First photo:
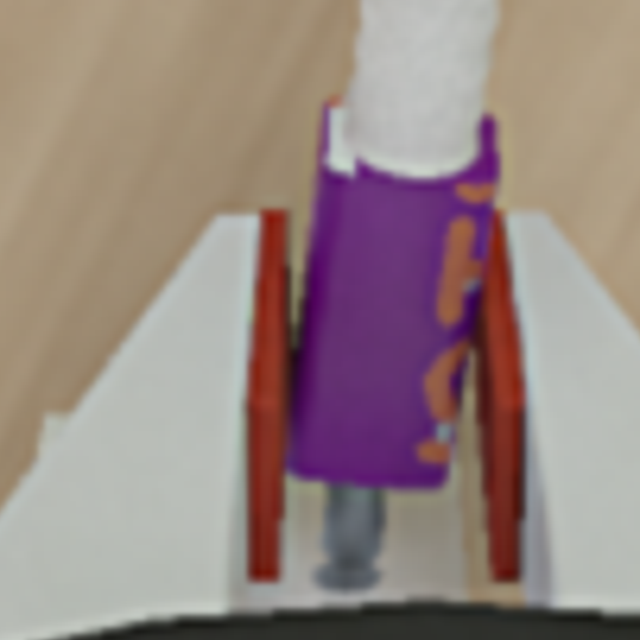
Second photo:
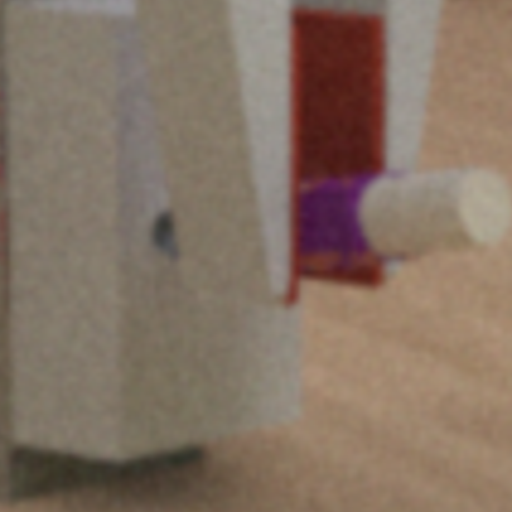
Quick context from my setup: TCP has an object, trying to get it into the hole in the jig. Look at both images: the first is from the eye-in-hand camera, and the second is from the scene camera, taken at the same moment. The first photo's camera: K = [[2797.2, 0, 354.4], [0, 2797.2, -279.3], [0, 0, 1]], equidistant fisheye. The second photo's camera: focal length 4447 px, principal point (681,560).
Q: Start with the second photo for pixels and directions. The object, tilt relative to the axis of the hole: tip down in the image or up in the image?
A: down
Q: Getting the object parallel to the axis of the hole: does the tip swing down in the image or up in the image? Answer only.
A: up
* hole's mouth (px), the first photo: (346,576)
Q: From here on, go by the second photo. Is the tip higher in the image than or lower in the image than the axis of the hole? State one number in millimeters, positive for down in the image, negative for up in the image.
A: 1
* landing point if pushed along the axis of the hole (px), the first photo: (350,571)
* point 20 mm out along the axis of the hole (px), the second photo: (305,250)
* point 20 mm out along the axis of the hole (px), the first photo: (346,318)
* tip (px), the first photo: (350,548)
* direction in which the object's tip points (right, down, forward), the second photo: [-0.74, 0.02, 0.68]
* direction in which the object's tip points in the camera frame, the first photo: [-0.11, 0.91, 0.40]
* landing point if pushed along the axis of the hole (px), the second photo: (165,239)
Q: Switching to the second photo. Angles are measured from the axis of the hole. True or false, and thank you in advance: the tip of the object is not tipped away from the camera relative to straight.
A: False
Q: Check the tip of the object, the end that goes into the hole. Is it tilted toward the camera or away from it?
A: Away from it
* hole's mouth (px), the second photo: (166,232)
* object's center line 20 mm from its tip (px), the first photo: (384,318)
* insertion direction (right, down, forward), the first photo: [0.00, 0.98, 0.22]
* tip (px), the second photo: (177,240)
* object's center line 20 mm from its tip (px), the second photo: (300,227)
